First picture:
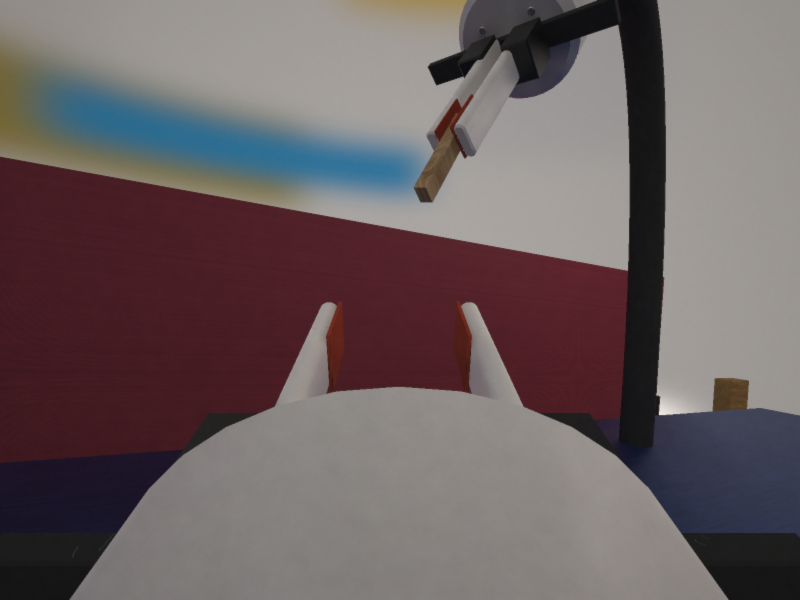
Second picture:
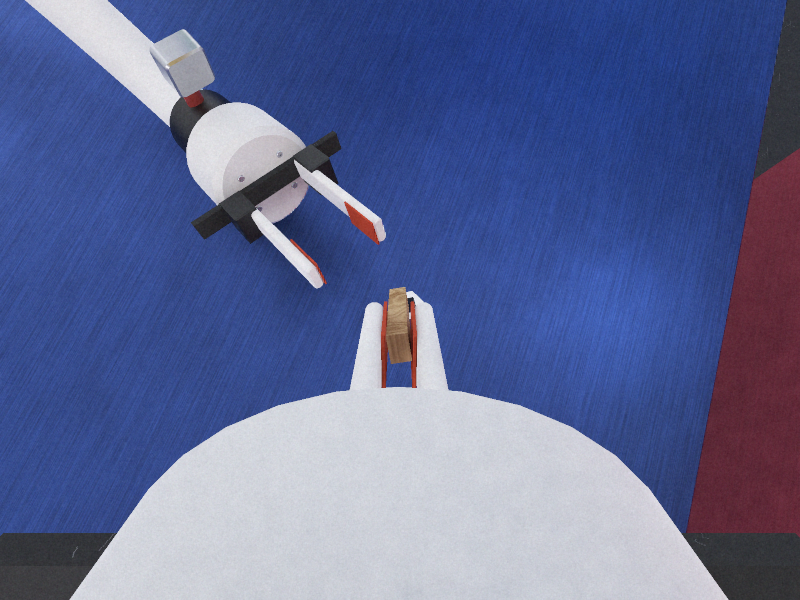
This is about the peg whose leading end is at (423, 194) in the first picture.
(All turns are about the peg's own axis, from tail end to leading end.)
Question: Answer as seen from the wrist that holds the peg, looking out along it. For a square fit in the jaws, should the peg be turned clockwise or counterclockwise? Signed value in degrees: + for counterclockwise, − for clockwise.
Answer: -9
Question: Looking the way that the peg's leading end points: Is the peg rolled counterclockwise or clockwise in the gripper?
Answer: Counterclockwise
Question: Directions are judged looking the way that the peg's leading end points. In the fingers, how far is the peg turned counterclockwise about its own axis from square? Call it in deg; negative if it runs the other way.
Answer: 9
